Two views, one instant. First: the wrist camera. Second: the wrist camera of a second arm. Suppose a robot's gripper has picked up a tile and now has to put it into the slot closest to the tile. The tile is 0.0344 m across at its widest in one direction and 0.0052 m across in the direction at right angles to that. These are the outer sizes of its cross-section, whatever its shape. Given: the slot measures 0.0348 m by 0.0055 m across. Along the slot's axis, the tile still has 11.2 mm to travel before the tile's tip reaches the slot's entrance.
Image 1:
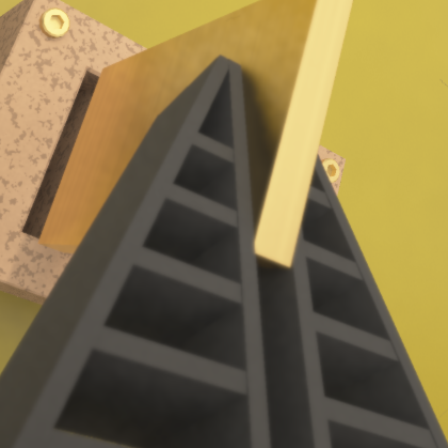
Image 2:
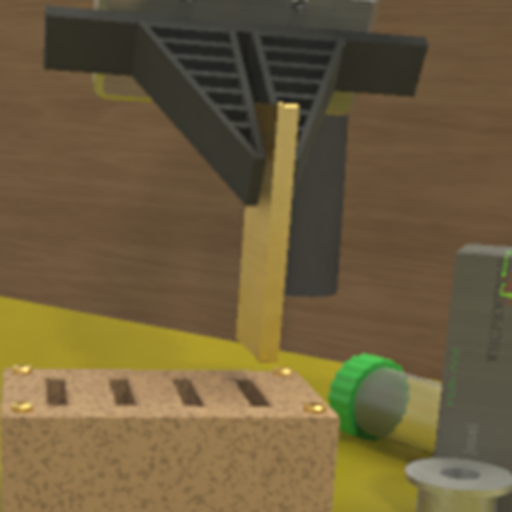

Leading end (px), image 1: (83, 157)
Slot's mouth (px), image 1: (69, 152)
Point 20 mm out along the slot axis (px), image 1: (113, 143)
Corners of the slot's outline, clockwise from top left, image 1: (87, 69), (110, 81), (48, 242), (22, 232)
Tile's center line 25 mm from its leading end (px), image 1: (144, 144)
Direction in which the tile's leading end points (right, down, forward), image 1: [-0.54, 0.19, 0.82]
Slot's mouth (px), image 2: (252, 391)
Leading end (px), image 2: (256, 350)
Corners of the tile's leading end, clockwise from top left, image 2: (236, 339), (253, 339), (277, 363), (259, 362)
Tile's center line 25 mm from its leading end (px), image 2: (262, 261)
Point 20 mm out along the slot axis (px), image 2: (255, 321)
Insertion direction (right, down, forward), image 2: [-0.04, 0.93, 0.36]
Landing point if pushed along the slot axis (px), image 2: (254, 389)
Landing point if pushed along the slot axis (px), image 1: (60, 161)
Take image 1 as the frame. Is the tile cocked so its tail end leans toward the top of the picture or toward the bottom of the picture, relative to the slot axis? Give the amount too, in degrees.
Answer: 0 degrees
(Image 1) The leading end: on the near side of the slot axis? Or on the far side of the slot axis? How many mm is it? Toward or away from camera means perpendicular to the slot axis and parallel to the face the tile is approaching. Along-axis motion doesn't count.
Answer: 2.1 mm to the near side
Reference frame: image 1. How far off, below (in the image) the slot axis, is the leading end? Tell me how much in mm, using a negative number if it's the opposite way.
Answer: 1.4
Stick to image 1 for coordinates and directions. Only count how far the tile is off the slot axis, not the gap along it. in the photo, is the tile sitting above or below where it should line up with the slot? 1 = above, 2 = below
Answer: 2
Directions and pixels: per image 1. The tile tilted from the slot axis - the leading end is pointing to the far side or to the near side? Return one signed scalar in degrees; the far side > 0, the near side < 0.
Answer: 1
